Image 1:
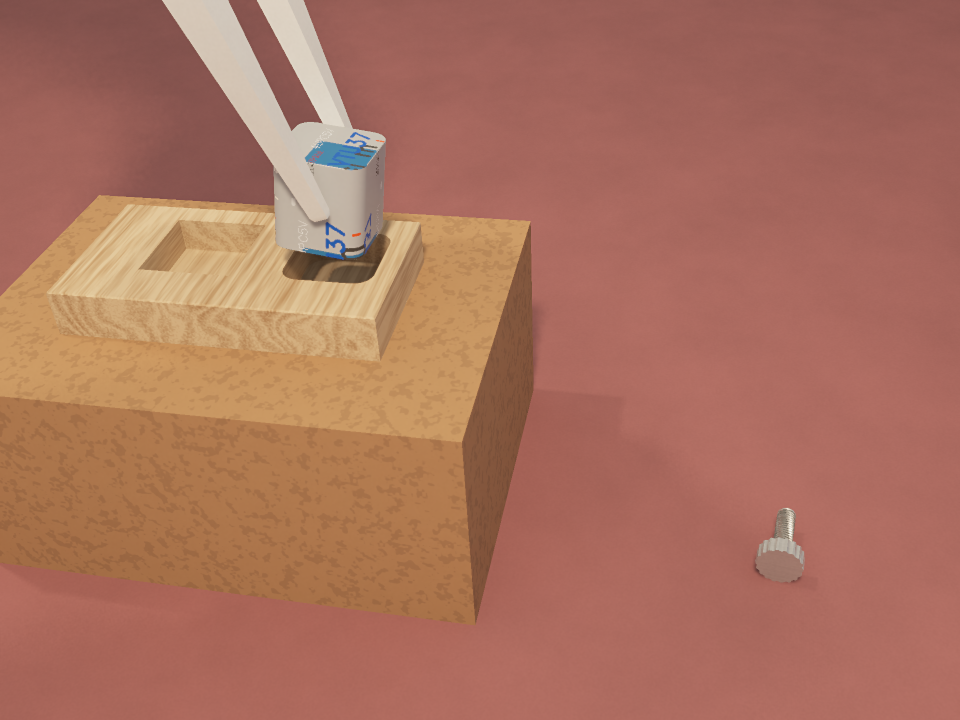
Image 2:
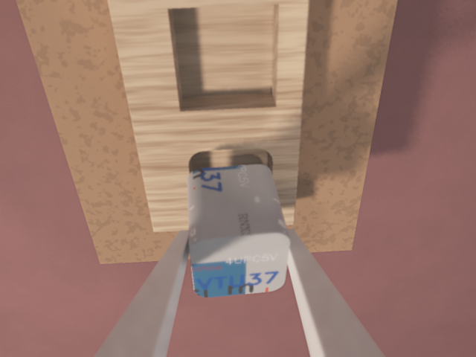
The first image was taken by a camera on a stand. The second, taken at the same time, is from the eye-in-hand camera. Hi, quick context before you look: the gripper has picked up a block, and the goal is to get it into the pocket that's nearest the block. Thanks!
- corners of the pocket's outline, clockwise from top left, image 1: [307, 229], [394, 234], [369, 285], [276, 278]
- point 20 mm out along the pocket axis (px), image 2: [234, 222]
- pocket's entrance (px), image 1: [337, 255]
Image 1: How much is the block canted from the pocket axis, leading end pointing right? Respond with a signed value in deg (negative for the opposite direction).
-8
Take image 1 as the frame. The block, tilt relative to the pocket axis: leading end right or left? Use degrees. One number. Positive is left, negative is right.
8
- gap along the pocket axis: 8.4 mm
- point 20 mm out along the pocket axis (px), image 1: [328, 197]
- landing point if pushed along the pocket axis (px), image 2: [229, 182]
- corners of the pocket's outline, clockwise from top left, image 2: [186, 151], [273, 147], [271, 214], [194, 218]
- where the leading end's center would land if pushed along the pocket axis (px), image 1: [333, 257]
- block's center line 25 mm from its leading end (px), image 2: [238, 257]
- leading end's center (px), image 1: [330, 233]
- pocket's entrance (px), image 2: [231, 184]
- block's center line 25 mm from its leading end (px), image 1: [330, 156]
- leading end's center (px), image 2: [230, 197]
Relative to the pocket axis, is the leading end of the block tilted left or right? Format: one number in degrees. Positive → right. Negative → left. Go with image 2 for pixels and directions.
-4
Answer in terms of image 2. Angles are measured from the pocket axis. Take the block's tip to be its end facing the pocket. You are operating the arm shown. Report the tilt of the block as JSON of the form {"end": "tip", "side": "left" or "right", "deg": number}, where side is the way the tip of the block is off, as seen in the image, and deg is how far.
{"end": "tip", "side": "left", "deg": 4}
